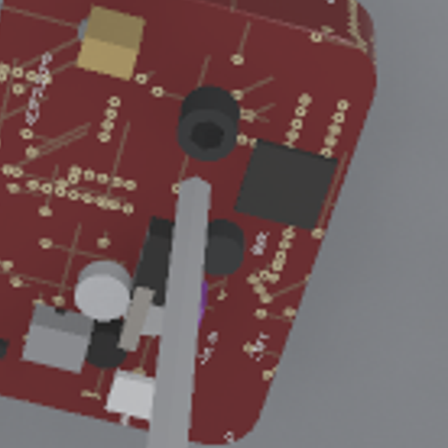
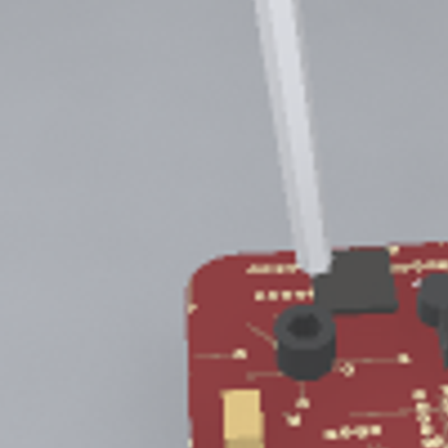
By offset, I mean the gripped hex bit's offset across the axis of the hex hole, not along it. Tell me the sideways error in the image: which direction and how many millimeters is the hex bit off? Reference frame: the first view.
Left, 0.6 mm
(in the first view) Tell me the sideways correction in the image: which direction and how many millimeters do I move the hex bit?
Right, 0.6 mm
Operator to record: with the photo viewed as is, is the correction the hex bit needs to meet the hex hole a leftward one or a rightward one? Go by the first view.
Rightward
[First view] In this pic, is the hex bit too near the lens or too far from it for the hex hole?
Too far
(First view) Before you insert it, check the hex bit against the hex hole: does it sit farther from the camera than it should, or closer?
Farther
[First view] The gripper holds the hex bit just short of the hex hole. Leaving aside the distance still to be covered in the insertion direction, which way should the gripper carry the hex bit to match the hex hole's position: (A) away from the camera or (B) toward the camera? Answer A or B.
B
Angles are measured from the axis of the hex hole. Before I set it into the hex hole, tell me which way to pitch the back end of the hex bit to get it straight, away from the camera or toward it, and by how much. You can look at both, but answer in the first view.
Away from the camera by 6°
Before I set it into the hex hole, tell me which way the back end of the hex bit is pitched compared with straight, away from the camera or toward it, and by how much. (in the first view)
Toward the camera by 6°
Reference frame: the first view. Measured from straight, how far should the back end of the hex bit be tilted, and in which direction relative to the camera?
6°, away from the camera
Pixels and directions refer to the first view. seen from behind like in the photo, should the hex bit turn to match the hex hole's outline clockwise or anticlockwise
clockwise
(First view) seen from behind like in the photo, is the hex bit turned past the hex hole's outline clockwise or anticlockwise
anticlockwise
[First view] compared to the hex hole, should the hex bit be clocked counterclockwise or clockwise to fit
clockwise
